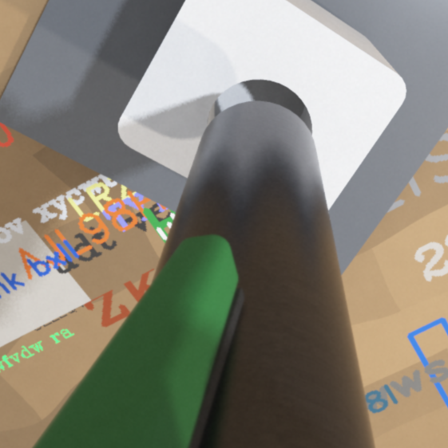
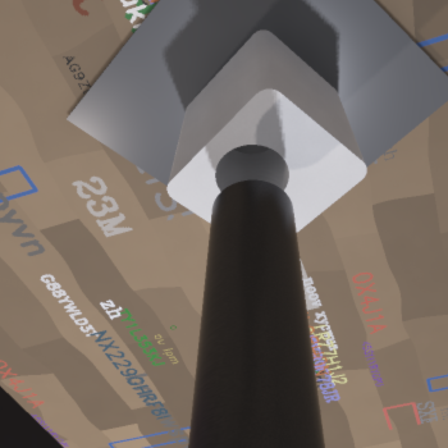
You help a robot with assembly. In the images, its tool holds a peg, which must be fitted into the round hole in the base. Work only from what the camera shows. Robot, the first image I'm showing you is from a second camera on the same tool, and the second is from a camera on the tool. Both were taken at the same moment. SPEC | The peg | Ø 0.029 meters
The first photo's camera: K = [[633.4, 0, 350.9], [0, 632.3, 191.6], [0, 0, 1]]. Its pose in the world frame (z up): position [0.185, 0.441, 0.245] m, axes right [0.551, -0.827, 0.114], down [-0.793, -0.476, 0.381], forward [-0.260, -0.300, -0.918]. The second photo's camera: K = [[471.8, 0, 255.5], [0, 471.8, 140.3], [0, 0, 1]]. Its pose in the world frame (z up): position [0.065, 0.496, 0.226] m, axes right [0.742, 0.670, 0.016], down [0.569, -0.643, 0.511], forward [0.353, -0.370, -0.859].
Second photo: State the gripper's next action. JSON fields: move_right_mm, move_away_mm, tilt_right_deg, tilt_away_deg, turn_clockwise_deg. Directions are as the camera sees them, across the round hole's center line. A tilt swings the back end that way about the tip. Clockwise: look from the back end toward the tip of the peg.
{"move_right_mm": 0.1, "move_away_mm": 0.0, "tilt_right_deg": 0, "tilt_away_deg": 0, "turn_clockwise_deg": 0}
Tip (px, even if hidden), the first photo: [258, 155]
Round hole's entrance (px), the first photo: [260, 131]
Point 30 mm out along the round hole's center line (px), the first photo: [257, 167]
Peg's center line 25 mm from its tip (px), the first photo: [256, 193]
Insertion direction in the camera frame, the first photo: [-0.11, -0.38, 0.92]
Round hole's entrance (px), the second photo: [252, 176]
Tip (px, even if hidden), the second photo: [252, 209]
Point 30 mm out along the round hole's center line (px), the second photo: [253, 226]
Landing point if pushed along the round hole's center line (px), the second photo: [252, 176]
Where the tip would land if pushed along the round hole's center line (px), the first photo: [260, 131]
